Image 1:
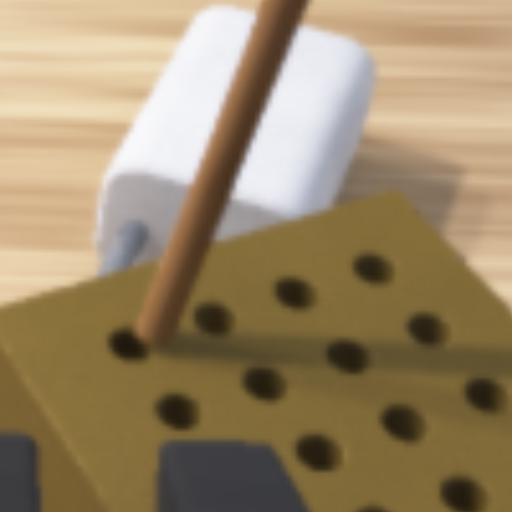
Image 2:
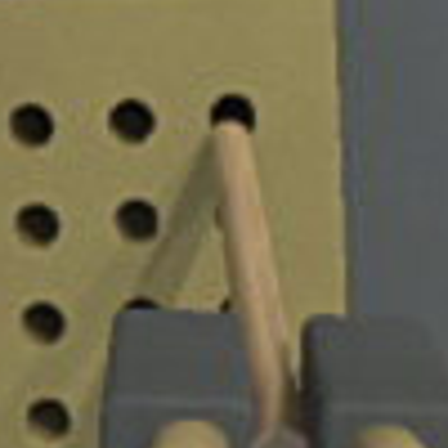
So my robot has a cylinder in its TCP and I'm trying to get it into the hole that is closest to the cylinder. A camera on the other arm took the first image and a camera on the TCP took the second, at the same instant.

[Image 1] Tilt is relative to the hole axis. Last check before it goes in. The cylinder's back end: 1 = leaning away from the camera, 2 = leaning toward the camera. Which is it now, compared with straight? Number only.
1
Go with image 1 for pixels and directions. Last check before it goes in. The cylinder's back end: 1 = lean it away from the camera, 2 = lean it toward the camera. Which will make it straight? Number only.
2
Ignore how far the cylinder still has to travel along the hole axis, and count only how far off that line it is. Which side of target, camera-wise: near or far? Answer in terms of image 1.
Far.
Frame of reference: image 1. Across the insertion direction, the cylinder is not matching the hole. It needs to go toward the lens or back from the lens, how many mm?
Toward the lens, 1 mm.
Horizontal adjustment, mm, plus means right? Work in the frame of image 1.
-2 mm
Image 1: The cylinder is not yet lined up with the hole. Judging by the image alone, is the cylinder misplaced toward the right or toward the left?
Toward the right
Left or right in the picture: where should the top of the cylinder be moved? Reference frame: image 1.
Left
